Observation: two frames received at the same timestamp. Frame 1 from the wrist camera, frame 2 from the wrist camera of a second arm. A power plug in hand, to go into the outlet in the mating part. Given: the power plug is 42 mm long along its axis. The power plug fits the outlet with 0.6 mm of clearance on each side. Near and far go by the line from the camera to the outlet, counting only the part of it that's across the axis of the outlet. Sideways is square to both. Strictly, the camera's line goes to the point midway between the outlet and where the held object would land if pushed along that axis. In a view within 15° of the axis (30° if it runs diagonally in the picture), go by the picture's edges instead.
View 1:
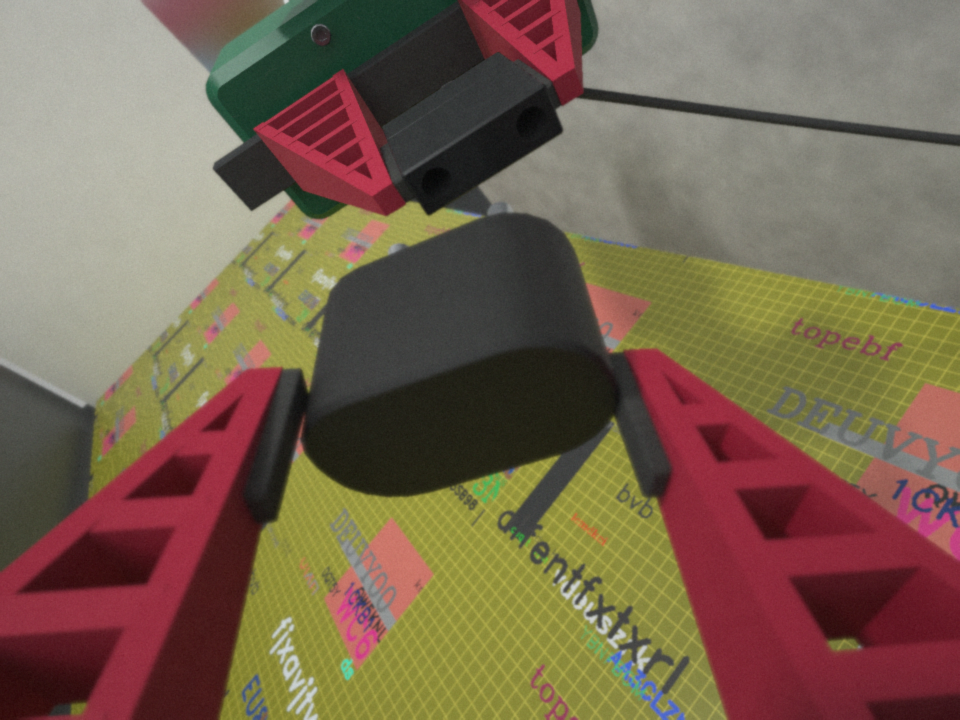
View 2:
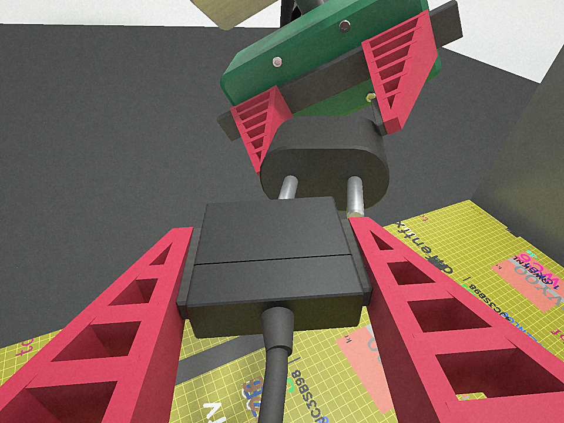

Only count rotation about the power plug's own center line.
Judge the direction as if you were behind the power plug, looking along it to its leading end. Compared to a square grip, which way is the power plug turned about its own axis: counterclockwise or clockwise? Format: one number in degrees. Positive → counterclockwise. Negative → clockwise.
23

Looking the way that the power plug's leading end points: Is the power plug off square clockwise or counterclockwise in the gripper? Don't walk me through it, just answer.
Counterclockwise

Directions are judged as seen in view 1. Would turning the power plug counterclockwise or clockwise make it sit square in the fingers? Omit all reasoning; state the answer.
Clockwise

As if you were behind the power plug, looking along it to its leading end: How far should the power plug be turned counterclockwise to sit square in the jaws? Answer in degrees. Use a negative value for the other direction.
-23

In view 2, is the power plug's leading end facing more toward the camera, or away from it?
Toward
